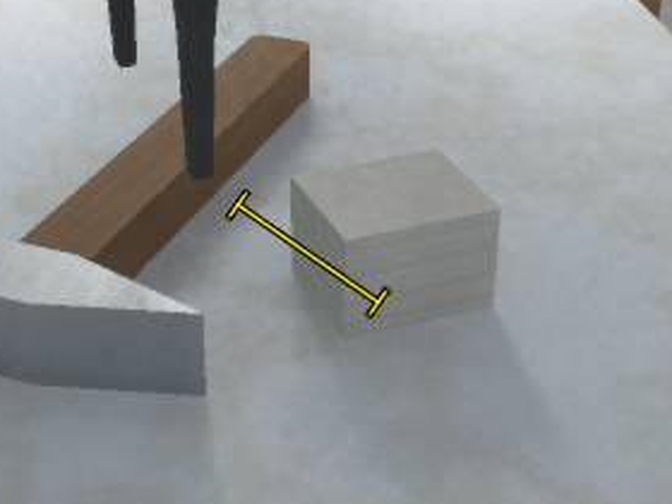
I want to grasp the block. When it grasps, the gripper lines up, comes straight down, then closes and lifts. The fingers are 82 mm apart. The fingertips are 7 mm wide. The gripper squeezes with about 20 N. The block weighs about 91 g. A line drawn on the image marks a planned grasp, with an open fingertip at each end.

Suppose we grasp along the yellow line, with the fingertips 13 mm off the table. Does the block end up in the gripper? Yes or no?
No
